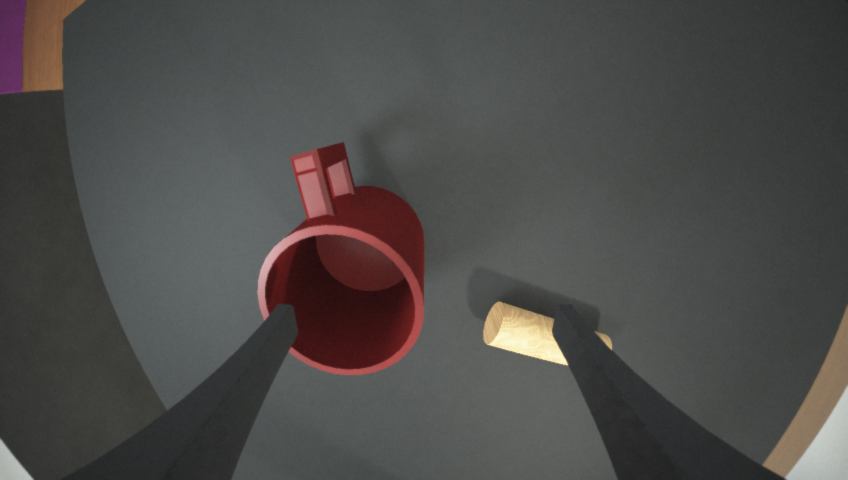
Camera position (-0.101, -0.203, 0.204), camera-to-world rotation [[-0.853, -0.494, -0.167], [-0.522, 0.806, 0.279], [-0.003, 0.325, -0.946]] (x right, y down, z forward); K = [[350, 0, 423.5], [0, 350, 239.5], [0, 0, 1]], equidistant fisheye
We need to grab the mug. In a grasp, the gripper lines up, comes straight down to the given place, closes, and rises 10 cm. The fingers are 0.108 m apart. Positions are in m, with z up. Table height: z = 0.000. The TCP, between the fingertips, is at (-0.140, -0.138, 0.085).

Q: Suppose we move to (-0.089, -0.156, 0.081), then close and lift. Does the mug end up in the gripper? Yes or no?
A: No

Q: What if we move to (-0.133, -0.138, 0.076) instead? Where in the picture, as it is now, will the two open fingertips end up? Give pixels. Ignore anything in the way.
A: (288, 301) and (537, 302)
